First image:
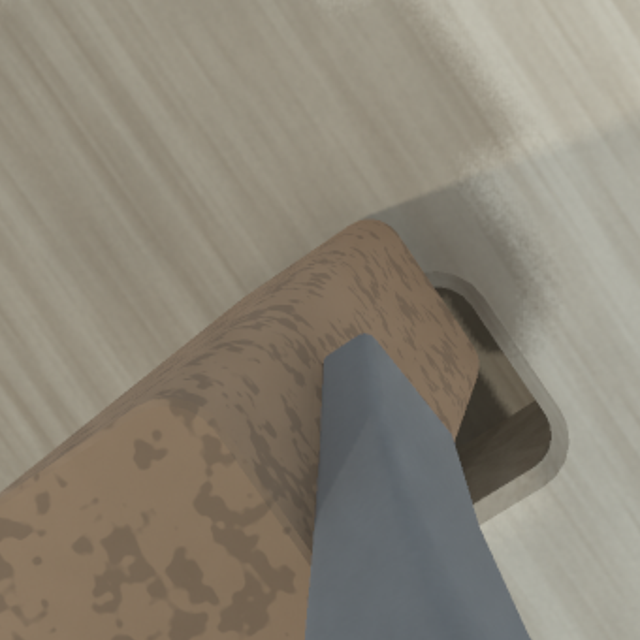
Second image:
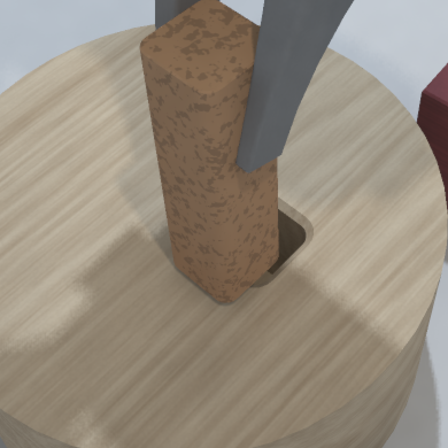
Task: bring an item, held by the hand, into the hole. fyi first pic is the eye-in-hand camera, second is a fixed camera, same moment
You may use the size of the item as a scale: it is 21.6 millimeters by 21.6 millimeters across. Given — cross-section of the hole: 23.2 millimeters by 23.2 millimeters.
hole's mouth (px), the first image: (418, 419)
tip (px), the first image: (353, 344)
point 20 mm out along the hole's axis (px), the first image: (387, 470)
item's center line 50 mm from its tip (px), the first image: (252, 479)
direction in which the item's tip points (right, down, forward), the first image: [0.17, -0.26, 0.95]
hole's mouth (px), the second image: (253, 233)
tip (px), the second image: (226, 257)
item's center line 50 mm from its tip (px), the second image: (216, 134)
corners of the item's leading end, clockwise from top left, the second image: (167, 260), (225, 210), (284, 255), (226, 309)
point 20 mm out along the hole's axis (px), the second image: (250, 191)
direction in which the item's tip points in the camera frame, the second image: [-0.04, 0.67, 0.74]
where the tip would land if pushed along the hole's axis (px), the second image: (226, 261)
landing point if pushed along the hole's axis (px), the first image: (356, 340)
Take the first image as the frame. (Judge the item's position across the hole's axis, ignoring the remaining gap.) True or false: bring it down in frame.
True
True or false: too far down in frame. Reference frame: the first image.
False
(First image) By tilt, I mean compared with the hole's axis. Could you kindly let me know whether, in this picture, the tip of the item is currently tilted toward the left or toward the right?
The tip is tilted toward the left.
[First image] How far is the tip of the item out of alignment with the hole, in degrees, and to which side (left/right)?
2 degrees, left
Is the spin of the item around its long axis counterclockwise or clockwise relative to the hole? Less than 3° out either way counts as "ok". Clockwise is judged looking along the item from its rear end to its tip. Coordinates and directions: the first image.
ok
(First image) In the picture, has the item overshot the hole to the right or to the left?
It has overshot to the left.
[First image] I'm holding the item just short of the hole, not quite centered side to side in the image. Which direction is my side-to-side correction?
Rightward.
